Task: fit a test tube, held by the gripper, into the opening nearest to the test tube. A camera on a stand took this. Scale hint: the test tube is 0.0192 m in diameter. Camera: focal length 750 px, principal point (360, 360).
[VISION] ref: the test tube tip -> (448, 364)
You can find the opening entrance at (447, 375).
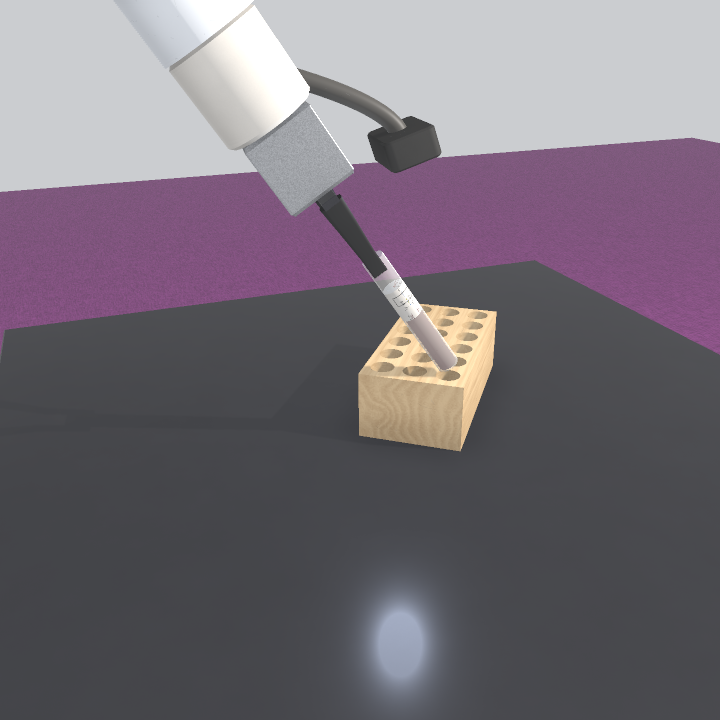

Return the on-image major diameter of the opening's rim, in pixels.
25
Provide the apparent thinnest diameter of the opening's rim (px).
11
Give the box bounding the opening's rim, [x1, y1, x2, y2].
[435, 370, 460, 380]
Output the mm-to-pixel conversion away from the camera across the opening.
0.5
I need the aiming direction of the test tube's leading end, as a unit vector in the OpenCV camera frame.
[0.56, 0.70, 0.44]
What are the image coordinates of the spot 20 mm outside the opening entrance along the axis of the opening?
(448, 354)
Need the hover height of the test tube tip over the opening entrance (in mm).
8
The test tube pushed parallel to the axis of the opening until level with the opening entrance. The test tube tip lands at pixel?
(448, 373)
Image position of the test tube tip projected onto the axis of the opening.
(448, 366)
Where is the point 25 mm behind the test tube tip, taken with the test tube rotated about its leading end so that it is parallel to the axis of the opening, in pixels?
(449, 338)
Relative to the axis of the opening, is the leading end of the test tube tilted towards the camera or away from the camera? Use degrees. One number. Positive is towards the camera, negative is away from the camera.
-12
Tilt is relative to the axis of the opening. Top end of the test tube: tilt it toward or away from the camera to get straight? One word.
away
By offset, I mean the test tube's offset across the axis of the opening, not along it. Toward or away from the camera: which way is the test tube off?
Away from the camera
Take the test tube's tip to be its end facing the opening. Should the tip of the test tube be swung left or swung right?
It should be swung left.
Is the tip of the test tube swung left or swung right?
It's swung right.
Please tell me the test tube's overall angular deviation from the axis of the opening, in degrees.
34
